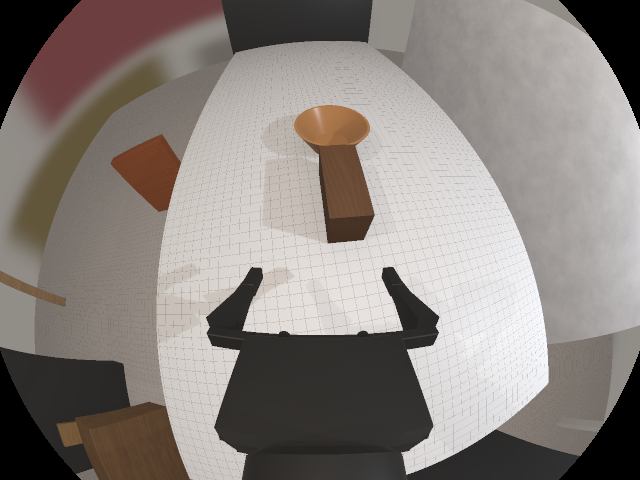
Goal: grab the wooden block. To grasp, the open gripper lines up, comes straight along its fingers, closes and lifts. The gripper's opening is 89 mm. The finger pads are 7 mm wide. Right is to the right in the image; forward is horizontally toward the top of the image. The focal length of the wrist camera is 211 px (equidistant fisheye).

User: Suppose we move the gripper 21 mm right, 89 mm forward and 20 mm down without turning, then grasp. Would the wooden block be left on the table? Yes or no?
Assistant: No

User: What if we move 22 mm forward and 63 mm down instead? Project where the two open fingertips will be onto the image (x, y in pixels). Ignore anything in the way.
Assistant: (279, 267) and (364, 267)

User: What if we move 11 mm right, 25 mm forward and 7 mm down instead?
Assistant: (280, 245) and (388, 245)

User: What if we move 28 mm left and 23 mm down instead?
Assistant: (239, 278) and (342, 280)

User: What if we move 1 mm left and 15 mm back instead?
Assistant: (260, 293) and (382, 292)

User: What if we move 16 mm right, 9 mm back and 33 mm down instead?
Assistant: (289, 292) and (389, 291)

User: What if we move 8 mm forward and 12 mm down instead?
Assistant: (267, 267) and (377, 267)

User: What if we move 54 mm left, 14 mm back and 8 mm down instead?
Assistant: (203, 289) and (309, 294)
